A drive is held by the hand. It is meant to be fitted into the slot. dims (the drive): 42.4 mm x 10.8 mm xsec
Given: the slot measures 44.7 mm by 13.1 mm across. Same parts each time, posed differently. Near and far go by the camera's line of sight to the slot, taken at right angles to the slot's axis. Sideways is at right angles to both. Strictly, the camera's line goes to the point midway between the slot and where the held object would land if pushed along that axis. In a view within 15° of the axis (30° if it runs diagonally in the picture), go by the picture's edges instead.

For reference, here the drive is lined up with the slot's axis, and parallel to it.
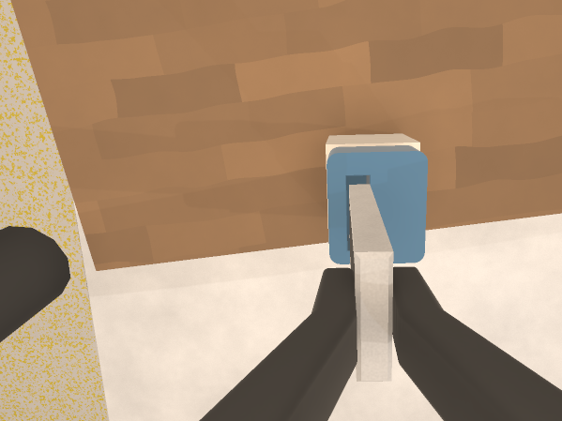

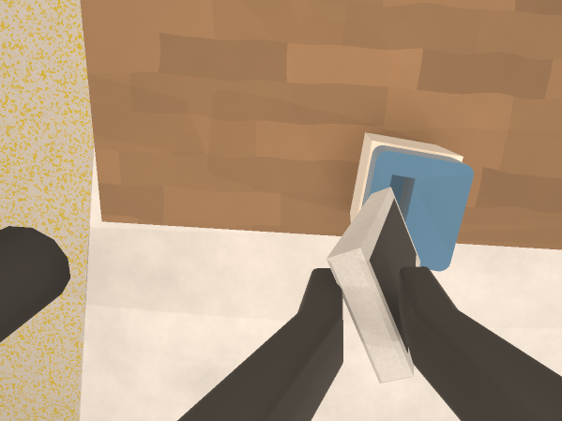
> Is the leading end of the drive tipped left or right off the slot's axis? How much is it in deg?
Right, 10.6°

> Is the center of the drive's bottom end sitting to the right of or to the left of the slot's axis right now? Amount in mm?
Left, 2.6 mm

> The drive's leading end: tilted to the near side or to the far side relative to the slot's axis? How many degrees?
Far side, 6.4°

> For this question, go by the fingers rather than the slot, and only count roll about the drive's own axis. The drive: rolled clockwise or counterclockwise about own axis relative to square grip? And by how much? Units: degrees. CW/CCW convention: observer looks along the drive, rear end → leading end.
Counterclockwise, 21.5°

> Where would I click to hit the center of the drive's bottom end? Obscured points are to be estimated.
[396, 226]

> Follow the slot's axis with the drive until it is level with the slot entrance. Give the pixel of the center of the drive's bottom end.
[390, 214]

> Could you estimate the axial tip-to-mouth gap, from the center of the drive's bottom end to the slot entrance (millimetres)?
22.5 mm

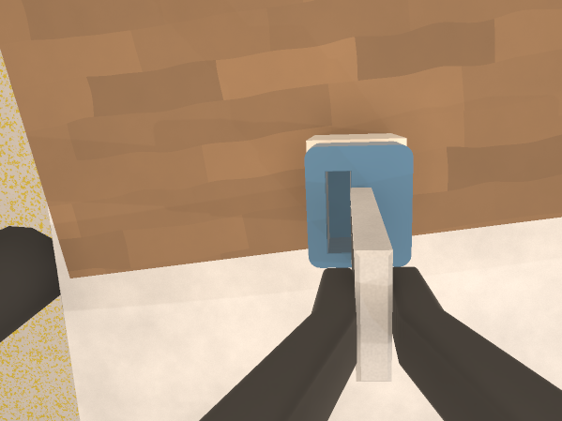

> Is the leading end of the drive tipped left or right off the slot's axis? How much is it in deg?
Right, 0.5°

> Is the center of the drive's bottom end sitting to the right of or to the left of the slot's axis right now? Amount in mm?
Right, 11.7 mm

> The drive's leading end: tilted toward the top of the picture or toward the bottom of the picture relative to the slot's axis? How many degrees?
Up, 0.7°

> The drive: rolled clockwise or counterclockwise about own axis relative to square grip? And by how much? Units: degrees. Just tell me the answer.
0.0°

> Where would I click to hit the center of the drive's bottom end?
[361, 226]

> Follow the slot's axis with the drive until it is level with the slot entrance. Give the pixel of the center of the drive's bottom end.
[361, 225]

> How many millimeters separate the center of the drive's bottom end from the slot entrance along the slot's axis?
Unclear when looking along the axis: about 0 to 19 mm. A look from the side would settle it.

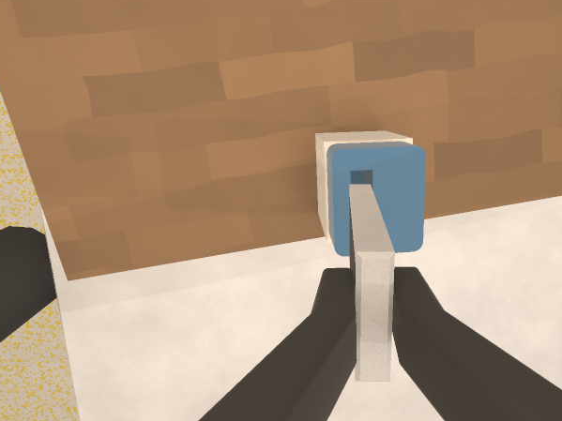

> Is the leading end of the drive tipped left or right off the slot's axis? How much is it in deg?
Right, 8.1°

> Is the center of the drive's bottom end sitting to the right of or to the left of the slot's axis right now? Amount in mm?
Left, 6.5 mm

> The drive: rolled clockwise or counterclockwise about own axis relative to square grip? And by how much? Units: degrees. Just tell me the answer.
Clockwise, 1.2°

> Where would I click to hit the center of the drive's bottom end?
[359, 223]

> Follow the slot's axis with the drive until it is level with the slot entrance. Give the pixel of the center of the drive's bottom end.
[351, 209]

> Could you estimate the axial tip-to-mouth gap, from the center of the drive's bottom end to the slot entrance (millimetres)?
26.6 mm

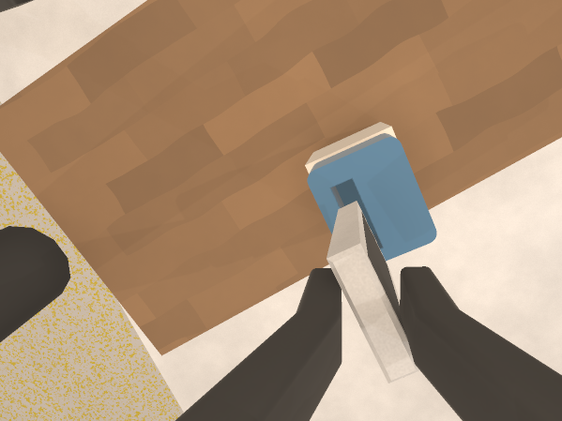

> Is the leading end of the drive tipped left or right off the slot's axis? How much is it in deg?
Right, 0.5°

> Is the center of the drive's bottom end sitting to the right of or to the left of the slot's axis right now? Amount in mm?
Right, 2.3 mm

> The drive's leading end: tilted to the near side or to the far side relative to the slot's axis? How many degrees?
Far side, 6.3°

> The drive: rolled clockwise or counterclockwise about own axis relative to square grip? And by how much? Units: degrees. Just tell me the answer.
Counterclockwise, 24.4°

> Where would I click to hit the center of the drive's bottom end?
[364, 240]

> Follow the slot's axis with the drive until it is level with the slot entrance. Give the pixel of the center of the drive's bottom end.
[363, 230]

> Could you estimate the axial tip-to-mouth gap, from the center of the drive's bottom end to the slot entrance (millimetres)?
16.3 mm

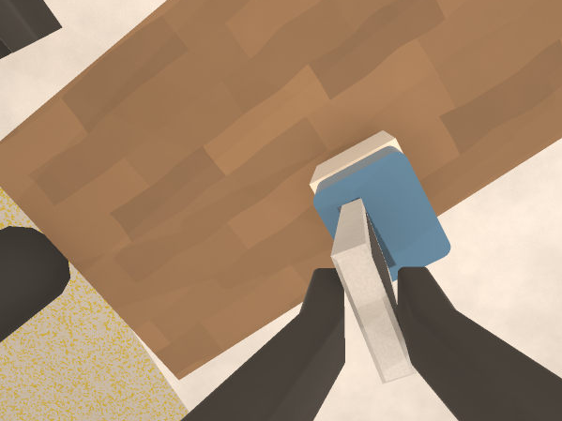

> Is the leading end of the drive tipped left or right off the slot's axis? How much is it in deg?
Right, 0.8°

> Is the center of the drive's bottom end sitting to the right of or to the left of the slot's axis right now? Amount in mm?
Left, 0.9 mm

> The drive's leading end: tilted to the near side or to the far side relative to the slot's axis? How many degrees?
Far side, 6.1°

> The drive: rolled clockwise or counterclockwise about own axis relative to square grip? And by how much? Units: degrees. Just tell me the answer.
Counterclockwise, 20.2°

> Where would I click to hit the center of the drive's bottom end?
[365, 238]

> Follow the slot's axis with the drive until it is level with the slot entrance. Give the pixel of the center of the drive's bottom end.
[364, 233]

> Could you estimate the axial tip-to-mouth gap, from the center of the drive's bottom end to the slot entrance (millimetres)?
7.3 mm

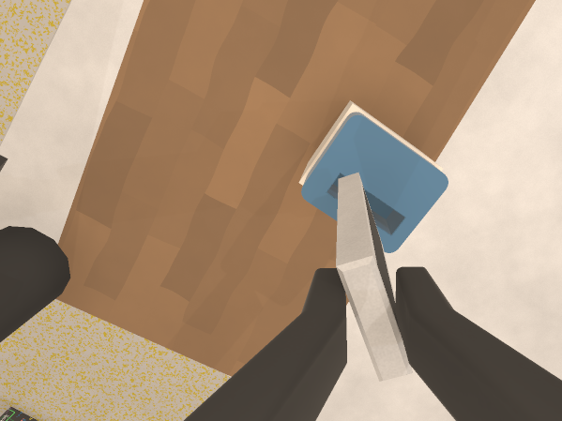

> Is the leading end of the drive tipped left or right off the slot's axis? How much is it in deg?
Right, 0.4°

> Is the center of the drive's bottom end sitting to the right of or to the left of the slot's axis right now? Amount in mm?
Left, 3.6 mm

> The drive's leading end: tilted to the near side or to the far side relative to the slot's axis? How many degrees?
Near side, 2.3°

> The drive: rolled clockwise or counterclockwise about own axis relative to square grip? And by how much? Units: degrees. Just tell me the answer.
Counterclockwise, 17.2°

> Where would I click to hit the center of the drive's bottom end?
[360, 211]

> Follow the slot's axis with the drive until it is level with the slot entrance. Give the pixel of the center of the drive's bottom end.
[359, 204]

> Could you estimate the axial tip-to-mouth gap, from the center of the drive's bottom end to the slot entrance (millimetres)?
13.9 mm

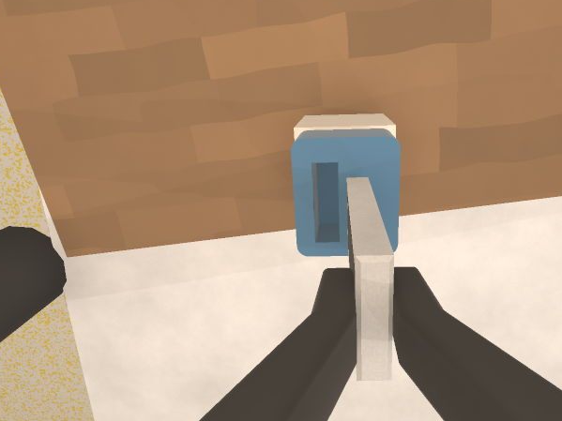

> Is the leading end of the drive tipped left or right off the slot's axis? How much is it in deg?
Left, 0.6°

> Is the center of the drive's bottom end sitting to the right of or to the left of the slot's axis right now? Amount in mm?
Right, 16.6 mm

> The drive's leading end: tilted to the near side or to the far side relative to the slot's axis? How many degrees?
Far side, 1.1°

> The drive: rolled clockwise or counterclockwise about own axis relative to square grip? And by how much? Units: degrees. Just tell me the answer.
0.0°

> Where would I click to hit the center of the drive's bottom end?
[357, 215]

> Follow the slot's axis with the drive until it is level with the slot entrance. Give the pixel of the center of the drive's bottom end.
[357, 213]

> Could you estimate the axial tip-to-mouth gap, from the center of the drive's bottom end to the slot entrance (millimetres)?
3.9 mm
